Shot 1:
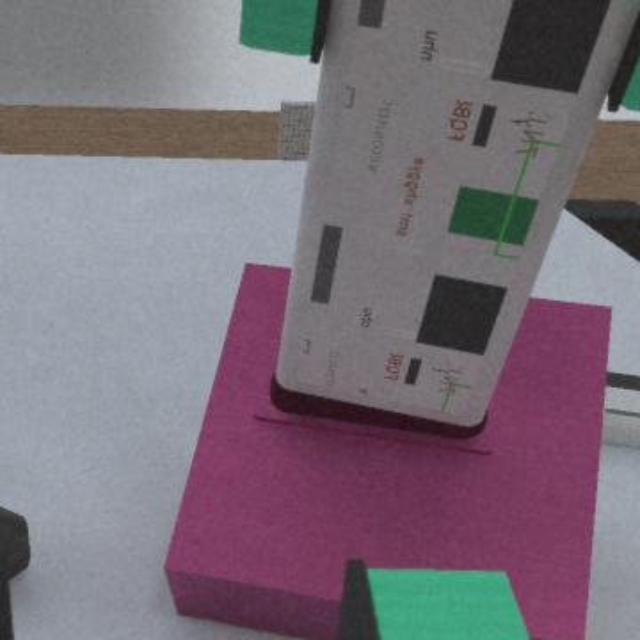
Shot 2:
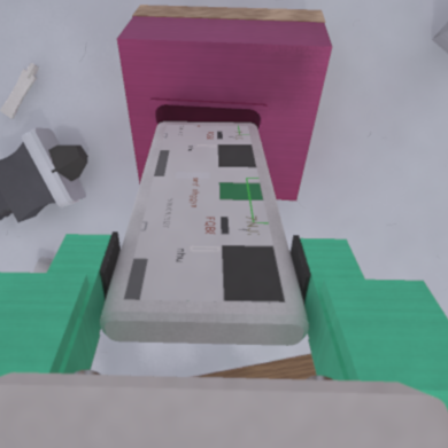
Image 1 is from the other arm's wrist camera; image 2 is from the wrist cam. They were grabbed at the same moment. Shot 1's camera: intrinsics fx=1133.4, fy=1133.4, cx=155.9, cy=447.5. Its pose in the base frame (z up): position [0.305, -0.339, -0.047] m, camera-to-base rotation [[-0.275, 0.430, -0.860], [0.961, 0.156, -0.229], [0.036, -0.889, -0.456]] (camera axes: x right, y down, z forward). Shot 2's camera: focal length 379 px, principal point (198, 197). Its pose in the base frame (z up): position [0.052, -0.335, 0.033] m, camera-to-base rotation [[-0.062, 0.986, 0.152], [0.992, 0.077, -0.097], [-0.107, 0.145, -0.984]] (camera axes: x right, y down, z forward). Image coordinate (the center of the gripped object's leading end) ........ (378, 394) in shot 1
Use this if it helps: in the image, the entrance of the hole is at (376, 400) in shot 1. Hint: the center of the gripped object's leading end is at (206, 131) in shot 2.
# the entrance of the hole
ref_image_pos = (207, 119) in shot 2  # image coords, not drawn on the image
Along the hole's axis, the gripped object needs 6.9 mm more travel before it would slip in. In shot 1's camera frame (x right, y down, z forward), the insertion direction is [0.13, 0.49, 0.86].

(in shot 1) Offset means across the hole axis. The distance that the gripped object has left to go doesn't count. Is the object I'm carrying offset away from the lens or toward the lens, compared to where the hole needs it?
It's offset toward the lens.
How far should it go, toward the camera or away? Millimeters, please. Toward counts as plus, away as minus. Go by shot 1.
-3 mm
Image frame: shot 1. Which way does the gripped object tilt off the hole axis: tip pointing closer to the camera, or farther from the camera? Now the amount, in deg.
9.3° closer
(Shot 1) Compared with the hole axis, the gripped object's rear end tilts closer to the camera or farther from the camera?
farther
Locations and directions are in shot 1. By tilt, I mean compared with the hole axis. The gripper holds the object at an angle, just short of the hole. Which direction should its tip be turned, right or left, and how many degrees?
Right, 6.5 degrees
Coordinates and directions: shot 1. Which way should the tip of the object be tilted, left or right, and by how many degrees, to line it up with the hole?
Right, 6.5 degrees
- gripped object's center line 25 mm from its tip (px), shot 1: (397, 323)
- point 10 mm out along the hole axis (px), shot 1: (378, 378)
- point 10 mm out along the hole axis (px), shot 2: (205, 130)
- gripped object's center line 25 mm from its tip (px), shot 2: (206, 154)
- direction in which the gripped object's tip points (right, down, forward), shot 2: [0.02, -0.55, 0.83]
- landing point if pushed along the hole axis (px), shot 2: (208, 124)
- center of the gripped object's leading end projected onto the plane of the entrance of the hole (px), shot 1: (377, 409)
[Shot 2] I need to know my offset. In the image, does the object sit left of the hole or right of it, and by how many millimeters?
Right of it, 1 mm
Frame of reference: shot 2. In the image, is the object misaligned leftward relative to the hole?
No
